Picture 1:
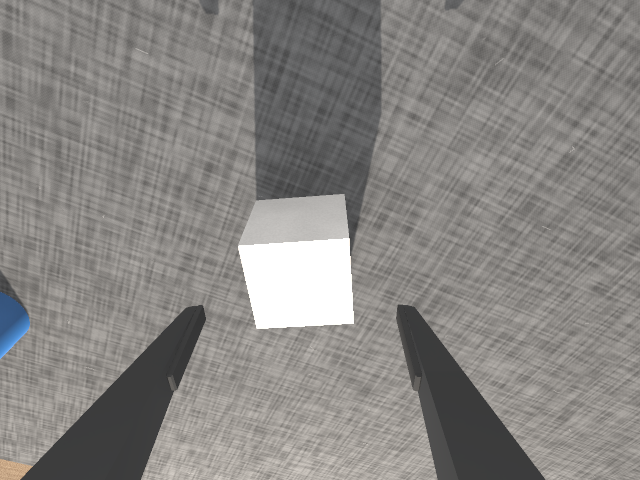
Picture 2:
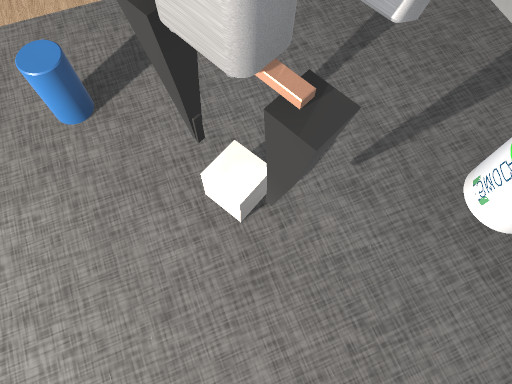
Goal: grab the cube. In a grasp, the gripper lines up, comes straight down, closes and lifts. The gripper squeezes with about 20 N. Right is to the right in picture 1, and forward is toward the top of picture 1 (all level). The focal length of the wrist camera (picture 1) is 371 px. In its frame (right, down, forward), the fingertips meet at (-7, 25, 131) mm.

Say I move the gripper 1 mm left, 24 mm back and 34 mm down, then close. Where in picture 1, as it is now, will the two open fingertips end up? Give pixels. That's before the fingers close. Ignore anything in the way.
(231, 302) and (376, 302)

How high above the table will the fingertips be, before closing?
14 mm

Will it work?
No.
